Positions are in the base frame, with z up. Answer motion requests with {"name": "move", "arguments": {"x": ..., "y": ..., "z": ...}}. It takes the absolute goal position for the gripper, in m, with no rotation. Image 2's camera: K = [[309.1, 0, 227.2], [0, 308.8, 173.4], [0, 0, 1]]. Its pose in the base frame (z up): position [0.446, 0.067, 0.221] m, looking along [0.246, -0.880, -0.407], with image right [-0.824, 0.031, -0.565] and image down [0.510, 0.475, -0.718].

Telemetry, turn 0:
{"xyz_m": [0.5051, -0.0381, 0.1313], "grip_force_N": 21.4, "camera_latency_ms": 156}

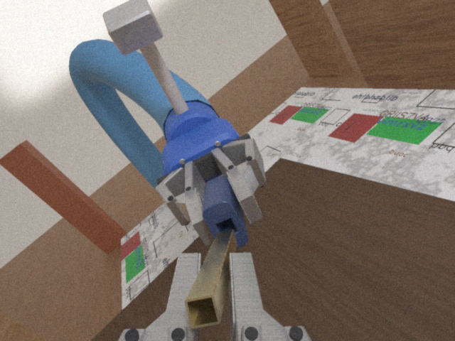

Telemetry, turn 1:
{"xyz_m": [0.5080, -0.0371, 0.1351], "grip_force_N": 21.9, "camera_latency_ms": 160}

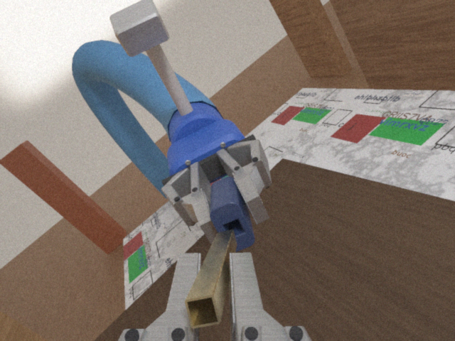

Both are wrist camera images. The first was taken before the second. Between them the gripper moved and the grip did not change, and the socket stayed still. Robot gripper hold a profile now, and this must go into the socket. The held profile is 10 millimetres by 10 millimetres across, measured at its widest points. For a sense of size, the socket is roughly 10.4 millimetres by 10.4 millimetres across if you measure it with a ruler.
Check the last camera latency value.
160 ms
